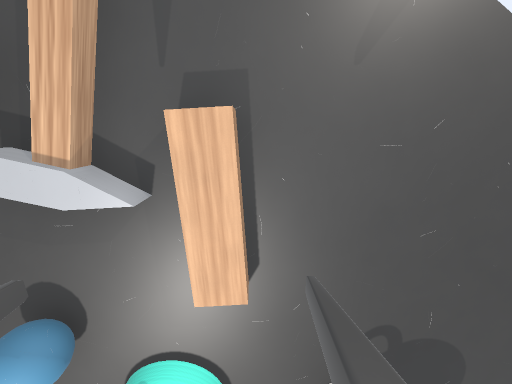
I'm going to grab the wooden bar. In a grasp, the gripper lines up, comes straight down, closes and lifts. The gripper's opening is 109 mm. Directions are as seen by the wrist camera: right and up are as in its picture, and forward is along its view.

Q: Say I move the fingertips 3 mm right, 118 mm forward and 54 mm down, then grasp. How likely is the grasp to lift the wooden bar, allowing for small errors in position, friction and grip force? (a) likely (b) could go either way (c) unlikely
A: b
